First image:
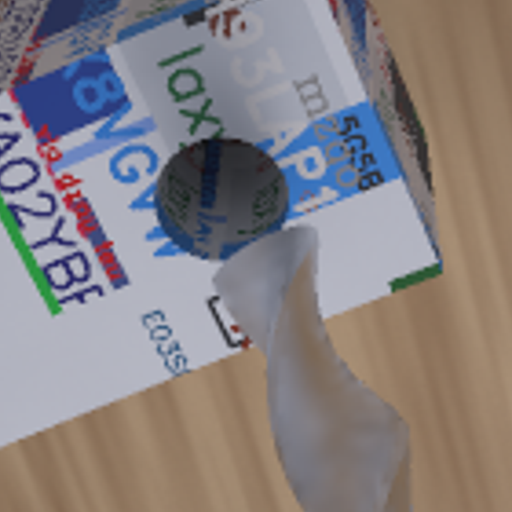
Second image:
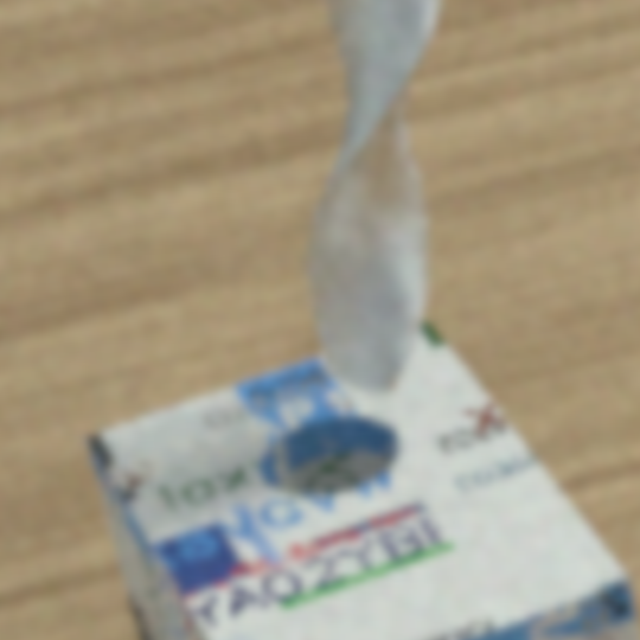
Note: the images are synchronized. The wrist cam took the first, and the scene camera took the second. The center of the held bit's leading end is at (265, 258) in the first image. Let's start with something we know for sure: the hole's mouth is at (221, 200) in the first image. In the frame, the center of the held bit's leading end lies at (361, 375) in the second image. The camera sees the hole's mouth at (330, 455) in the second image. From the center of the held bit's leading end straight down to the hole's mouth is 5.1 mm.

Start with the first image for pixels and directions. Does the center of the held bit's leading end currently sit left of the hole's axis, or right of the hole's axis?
Right

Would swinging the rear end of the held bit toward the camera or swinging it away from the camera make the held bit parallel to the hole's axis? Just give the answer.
Toward

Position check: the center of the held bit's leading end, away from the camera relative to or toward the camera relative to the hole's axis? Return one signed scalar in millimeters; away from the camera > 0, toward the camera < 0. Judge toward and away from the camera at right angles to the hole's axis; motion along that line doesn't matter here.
3.0

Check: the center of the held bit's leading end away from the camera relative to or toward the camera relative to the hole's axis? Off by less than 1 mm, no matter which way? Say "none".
Away

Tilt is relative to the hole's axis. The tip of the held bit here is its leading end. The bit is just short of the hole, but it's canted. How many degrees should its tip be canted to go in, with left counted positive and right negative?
-17°

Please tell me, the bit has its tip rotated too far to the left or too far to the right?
Too far to the left.
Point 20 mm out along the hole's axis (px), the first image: (210, 301)
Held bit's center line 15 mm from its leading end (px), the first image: (310, 366)
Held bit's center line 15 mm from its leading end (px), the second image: (370, 206)
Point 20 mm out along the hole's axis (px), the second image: (285, 257)
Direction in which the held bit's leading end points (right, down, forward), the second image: [-0.08, 0.95, 0.29]
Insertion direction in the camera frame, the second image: [0.12, 0.83, 0.54]
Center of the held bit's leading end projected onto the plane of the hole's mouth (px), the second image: (372, 424)
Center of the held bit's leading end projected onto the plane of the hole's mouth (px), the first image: (267, 234)

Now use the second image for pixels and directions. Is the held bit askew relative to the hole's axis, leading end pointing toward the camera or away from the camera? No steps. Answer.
Toward

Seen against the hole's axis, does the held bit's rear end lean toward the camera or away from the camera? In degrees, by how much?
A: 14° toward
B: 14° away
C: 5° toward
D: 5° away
B

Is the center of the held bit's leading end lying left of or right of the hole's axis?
Right

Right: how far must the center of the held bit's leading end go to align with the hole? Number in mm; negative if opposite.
-4.1
